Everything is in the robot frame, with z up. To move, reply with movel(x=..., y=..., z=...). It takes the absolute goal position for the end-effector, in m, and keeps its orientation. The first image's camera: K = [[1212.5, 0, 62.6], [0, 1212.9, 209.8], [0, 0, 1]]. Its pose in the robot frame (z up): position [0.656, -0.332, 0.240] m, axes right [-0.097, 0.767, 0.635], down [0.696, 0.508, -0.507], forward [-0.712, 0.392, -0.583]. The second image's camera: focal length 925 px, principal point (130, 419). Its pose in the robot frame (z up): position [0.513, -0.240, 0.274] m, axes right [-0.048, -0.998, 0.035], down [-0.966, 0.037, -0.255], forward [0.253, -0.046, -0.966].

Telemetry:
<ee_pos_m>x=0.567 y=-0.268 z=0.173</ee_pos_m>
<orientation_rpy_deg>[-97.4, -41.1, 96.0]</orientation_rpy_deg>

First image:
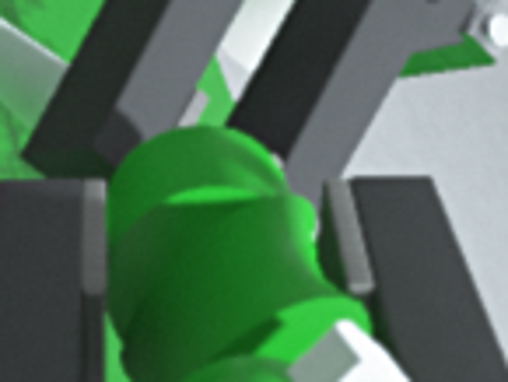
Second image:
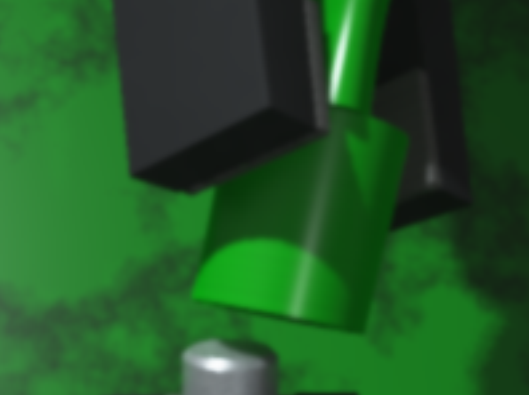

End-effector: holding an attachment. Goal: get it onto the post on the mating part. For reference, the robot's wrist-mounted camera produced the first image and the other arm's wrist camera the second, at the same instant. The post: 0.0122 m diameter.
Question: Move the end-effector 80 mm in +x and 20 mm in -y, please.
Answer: movel(x=0.647, y=-0.288, z=0.173)
